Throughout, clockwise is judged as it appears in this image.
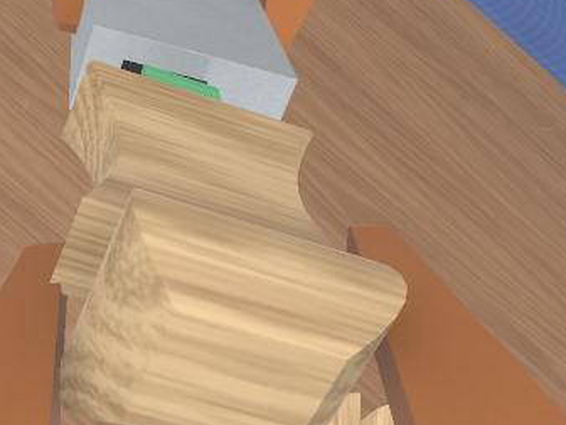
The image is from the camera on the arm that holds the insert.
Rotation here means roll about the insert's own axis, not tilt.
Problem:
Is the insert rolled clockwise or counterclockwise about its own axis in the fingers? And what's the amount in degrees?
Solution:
clockwise, 24 degrees
